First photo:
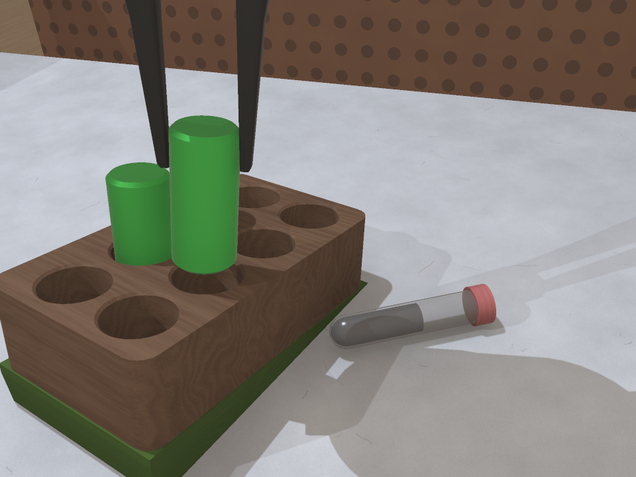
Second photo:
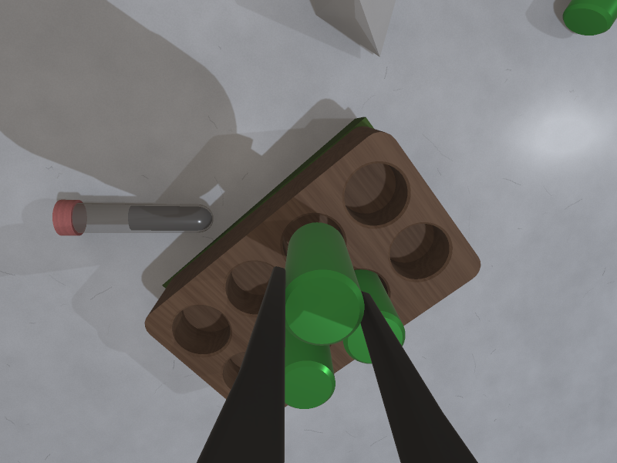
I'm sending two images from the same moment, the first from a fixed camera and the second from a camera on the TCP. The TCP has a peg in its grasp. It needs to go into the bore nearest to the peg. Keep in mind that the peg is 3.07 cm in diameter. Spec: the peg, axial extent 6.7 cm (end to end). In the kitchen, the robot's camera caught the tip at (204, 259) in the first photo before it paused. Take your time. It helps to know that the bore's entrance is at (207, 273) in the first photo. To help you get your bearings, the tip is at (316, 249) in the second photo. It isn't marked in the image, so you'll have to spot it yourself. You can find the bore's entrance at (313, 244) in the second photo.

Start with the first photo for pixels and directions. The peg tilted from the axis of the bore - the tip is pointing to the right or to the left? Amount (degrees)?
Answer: left, 3 deg
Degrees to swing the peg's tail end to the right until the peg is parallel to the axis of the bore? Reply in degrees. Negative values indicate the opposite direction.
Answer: -3
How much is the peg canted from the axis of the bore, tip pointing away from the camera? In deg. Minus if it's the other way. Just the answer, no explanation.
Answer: 3
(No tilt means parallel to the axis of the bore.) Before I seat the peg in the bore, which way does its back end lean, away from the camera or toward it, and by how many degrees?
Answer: Toward the camera, by 3 degrees.
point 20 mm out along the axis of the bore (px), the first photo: (205, 237)
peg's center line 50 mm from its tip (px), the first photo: (204, 162)
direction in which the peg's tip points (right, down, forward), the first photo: [-0.09, 0.87, 0.49]
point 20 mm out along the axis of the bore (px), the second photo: (316, 259)
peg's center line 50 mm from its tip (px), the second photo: (320, 290)
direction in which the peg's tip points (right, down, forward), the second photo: [-0.01, -0.29, 0.96]
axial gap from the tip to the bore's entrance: 0.9 cm
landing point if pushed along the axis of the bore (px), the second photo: (315, 243)
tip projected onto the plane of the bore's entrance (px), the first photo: (205, 275)
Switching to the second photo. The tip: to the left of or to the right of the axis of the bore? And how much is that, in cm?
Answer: right, 0.1 cm
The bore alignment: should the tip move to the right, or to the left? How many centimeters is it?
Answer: left, 0.1 cm
